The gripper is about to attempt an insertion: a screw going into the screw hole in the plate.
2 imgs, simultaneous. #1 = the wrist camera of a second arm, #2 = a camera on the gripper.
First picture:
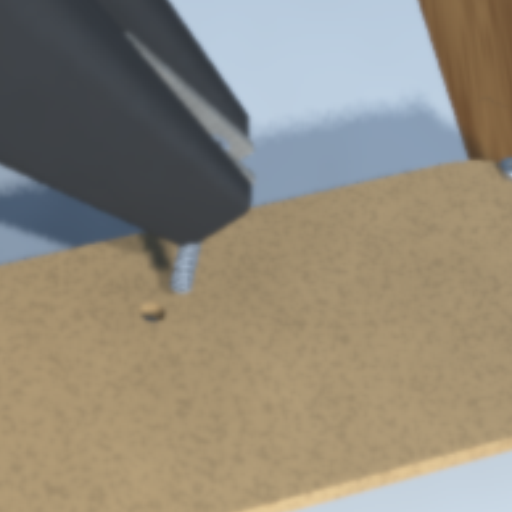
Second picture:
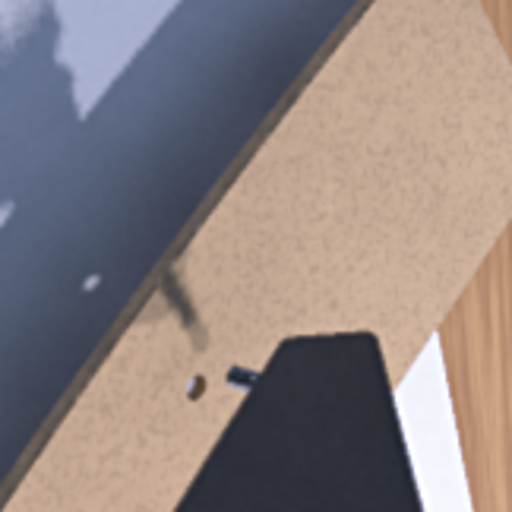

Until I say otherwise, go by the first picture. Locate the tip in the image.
(180, 286)
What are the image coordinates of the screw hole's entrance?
(152, 312)
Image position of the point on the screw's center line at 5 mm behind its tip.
(186, 258)
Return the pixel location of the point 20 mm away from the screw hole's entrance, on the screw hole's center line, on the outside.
(176, 203)
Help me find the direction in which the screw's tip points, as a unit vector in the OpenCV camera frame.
[-0.03, 0.74, 0.67]
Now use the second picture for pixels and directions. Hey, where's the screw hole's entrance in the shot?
(196, 387)
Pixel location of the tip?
(233, 376)
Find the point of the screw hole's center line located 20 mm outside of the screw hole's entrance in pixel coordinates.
(304, 435)
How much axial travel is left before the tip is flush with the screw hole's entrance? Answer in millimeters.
4 mm
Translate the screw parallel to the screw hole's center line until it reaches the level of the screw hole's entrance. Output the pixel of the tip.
(212, 367)
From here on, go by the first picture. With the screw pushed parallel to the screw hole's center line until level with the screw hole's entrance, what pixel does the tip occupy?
(175, 308)
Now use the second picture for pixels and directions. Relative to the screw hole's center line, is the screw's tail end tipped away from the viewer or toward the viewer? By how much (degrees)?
Can't tell exactly from this view: probably between 16 degrees toward and 16 degrees away. A closer look or another angle would help.
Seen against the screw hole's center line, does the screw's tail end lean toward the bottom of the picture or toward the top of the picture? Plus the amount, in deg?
Hard to tell from this view: probably between 22 degrees up and 11 degrees down. A closer look or another angle would help.
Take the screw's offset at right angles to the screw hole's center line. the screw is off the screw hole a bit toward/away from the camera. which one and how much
away, 1 mm
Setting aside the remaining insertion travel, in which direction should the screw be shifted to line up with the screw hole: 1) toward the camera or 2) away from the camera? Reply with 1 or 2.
1
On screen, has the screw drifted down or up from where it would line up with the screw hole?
Up
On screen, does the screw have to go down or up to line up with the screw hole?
Down
